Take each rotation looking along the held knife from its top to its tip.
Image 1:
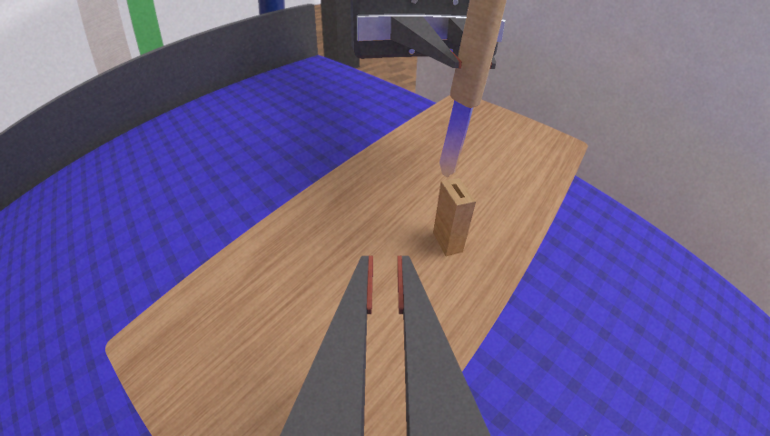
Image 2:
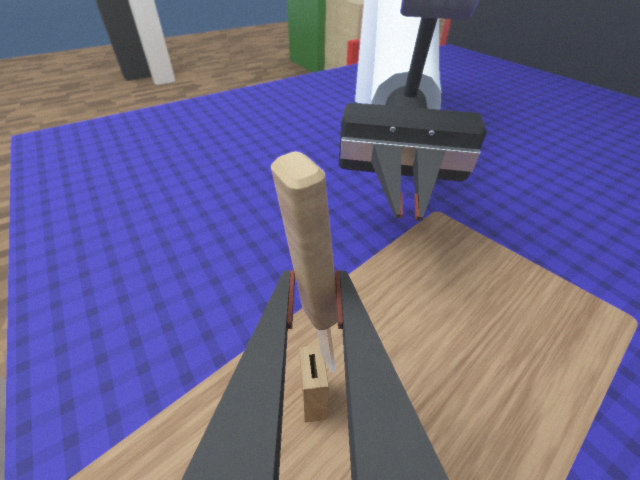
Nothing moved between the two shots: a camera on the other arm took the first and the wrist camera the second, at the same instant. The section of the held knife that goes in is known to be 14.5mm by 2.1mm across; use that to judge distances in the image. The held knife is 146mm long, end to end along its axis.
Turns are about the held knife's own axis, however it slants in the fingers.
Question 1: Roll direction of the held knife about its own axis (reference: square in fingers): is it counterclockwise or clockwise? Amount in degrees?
Counterclockwise, 29°
